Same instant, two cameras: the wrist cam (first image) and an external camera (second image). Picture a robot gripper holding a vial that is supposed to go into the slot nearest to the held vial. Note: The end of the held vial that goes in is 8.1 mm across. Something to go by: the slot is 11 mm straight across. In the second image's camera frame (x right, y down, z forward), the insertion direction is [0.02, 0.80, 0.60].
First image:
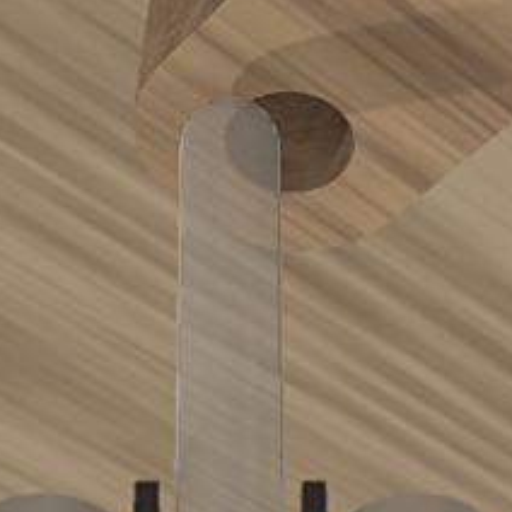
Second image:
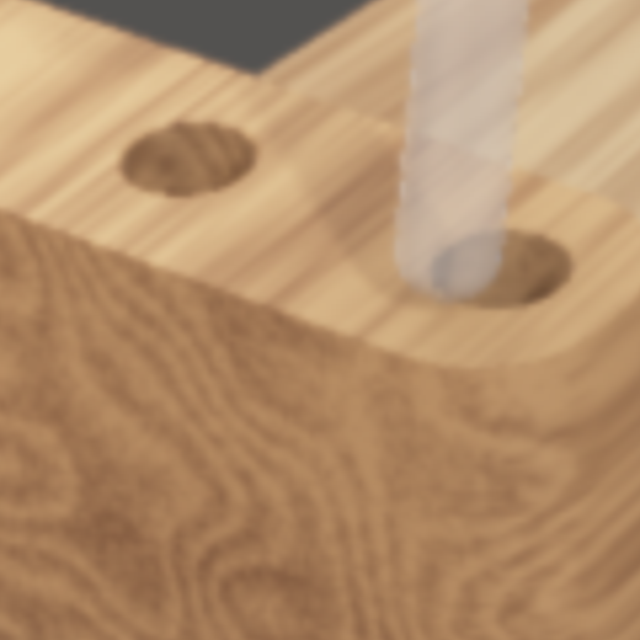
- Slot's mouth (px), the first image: (289, 145)
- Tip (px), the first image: (230, 109)
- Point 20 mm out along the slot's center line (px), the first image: (277, 311)
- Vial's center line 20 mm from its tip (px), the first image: (230, 306)
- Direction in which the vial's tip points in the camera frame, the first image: [0.00, -0.86, 0.50]
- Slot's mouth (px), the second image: (501, 266)
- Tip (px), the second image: (443, 293)
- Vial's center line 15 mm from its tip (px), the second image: (461, 122)
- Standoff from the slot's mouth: 1.4 mm
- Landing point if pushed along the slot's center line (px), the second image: (445, 308)
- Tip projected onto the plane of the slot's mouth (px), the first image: (231, 98)
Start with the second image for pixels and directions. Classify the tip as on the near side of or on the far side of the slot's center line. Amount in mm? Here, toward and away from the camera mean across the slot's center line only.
5.0 mm to the near side
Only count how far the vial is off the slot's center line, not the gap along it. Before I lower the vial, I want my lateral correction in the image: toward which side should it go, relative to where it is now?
The right.
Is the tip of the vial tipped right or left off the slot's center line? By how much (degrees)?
9.5° left
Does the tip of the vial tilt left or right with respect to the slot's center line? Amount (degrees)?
9.5° left
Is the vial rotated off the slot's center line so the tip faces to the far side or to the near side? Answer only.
Near side
